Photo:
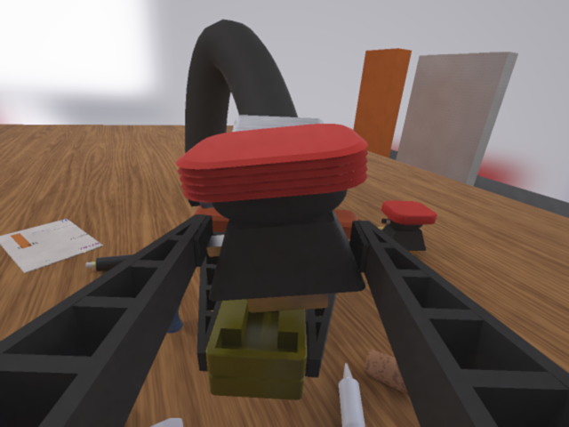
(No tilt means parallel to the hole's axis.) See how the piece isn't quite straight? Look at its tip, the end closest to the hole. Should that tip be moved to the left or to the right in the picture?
Left

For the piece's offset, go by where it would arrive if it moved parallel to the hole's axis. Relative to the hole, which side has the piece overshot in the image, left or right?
Right

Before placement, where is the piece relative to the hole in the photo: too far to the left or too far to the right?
It's too far to the right.

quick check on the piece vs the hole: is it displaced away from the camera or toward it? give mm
away from the camera, 5 mm
